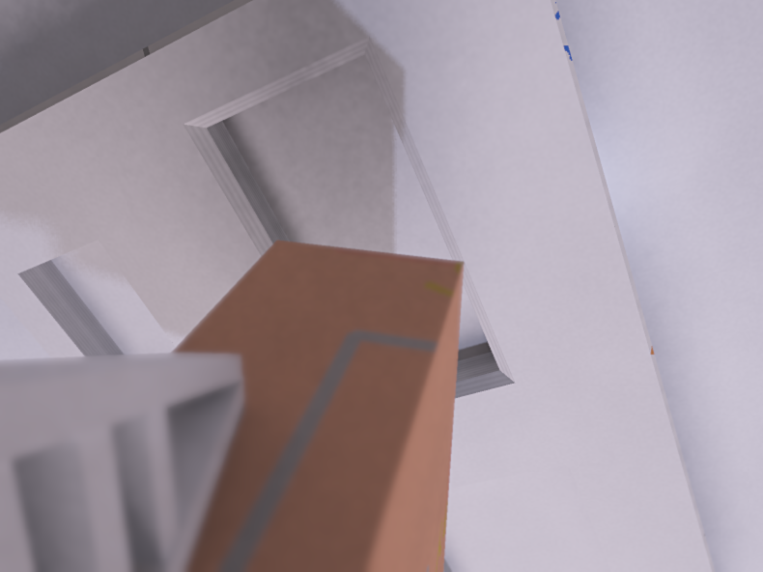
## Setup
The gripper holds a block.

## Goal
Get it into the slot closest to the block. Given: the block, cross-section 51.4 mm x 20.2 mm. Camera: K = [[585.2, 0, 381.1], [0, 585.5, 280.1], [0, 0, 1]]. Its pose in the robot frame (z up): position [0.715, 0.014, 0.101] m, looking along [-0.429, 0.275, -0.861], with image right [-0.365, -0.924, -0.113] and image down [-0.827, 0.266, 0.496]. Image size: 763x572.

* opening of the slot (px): [363, 265]
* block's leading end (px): [373, 429]
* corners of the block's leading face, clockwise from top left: [278, 238], [464, 260], [443, 571], [313, 539]
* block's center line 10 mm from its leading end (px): [348, 492]
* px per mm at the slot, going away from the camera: 5.4
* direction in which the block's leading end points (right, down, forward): [0.26, -0.50, 0.83]
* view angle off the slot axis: 30 degrees
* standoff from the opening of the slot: 28.0 mm
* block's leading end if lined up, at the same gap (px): [331, 375]
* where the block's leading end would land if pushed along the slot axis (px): [394, 310]
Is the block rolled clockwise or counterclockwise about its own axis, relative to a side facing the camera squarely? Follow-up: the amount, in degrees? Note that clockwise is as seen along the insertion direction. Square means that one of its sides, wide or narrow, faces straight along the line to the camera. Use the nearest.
17 degrees counterclockwise
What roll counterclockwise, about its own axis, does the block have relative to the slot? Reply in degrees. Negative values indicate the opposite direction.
-23
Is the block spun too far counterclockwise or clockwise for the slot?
Clockwise
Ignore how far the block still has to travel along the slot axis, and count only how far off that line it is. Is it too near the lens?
No
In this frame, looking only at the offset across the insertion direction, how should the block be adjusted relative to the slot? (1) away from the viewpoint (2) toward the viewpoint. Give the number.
2
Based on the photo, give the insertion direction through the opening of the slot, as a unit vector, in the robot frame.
[0.00, 0.00, -1.00]
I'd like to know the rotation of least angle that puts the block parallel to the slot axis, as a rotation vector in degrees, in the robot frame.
[8, -2, 0]
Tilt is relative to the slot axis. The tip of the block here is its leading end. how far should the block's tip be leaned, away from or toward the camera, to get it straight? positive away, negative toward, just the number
+3°
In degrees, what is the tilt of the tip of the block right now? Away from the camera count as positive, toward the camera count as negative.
-3°
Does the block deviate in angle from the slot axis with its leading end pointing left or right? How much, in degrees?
8 degrees right
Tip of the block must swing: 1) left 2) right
1
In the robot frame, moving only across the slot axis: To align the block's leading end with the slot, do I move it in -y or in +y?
+y
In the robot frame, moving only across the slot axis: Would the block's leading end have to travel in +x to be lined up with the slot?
yes
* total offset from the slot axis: 9.7 mm
